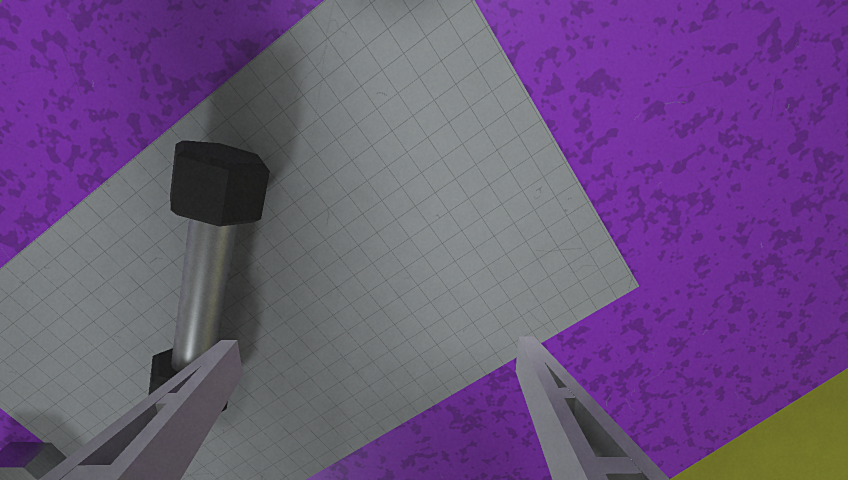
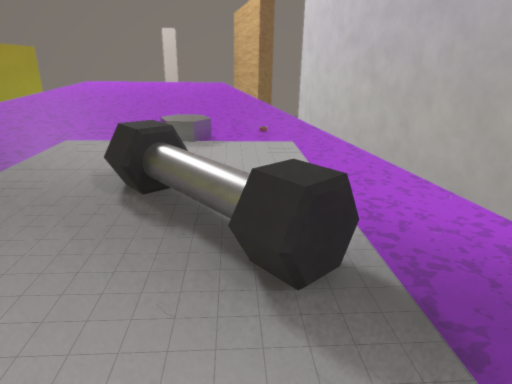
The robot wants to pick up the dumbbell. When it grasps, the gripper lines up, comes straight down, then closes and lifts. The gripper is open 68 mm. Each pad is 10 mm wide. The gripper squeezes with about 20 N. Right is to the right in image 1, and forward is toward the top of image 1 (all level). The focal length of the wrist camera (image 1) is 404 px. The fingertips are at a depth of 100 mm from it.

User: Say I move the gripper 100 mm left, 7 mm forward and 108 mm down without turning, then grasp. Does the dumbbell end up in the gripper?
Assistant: No
